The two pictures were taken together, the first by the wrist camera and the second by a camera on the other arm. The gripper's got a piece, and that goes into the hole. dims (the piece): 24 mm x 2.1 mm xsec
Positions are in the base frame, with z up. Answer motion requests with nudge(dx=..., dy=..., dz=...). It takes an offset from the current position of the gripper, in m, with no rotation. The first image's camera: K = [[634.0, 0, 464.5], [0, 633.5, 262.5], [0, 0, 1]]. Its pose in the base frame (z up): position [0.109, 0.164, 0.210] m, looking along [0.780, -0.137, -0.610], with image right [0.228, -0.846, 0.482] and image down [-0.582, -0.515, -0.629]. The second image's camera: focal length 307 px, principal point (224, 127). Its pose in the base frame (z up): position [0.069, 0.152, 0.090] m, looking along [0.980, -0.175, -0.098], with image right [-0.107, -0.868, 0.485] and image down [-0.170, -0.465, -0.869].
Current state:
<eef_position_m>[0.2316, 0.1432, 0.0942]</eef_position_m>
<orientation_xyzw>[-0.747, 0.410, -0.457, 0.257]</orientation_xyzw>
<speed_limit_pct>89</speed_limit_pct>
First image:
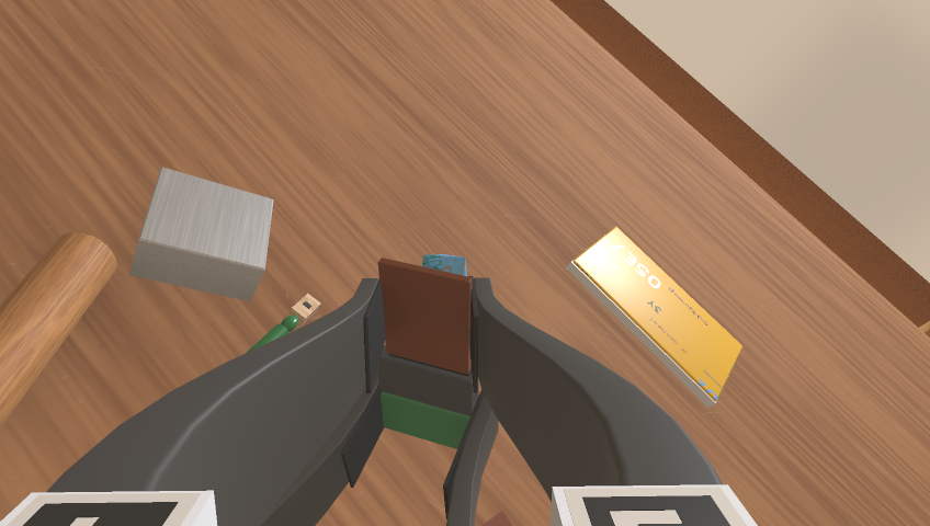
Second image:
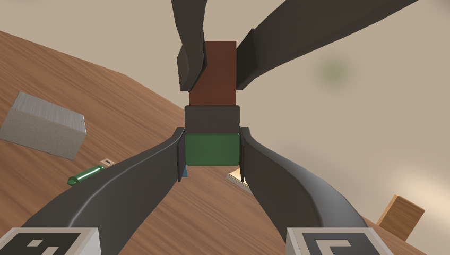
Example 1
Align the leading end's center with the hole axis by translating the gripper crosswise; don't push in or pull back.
nudge(dx=0.0000, dy=0.0002, dz=-0.0001)
